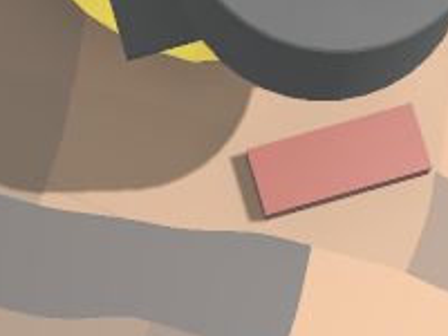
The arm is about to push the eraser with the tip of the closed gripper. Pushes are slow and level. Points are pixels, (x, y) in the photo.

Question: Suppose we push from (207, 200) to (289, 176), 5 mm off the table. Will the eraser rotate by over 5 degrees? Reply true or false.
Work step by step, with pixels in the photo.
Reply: In the photo, it goes mostly right.
The center of mass is at (337, 162).
The push's line passes through the center of mass.
Pushing right, through the center of mass, slides it with almost no turn.
Answer: false
